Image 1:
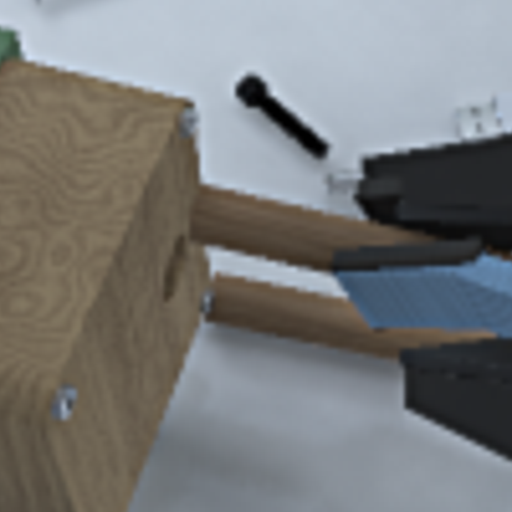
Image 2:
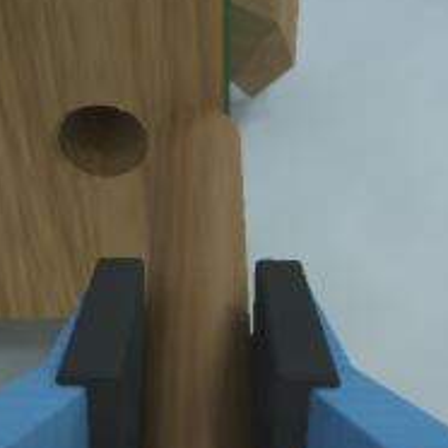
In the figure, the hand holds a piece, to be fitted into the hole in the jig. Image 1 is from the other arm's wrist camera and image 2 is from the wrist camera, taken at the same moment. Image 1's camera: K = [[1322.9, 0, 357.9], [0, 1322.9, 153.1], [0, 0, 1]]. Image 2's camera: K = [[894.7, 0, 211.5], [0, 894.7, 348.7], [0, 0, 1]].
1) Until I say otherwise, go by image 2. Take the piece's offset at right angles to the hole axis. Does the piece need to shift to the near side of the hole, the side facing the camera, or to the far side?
far

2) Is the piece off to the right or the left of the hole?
It's off to the right.

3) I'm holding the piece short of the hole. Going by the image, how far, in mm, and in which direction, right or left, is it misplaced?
14 mm, right

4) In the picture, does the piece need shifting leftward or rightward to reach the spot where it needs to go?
It needs shifting leftward.
